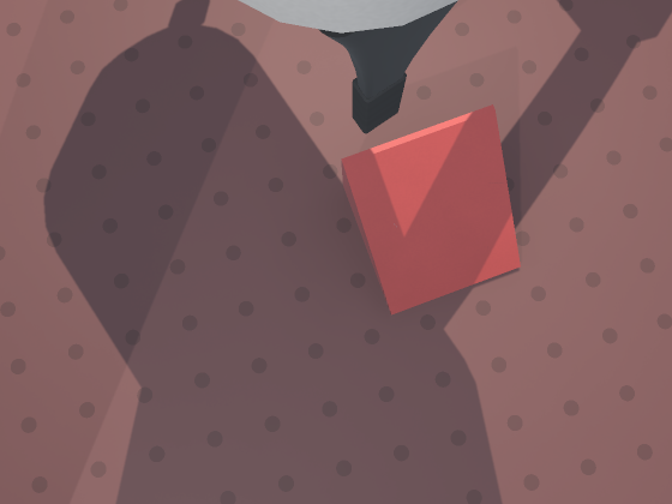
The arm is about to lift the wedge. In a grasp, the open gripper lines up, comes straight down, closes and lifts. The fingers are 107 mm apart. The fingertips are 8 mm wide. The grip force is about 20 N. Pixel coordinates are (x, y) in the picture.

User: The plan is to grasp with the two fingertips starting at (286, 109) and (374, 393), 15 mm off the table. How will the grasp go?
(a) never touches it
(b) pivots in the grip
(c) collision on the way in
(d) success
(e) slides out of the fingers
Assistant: a
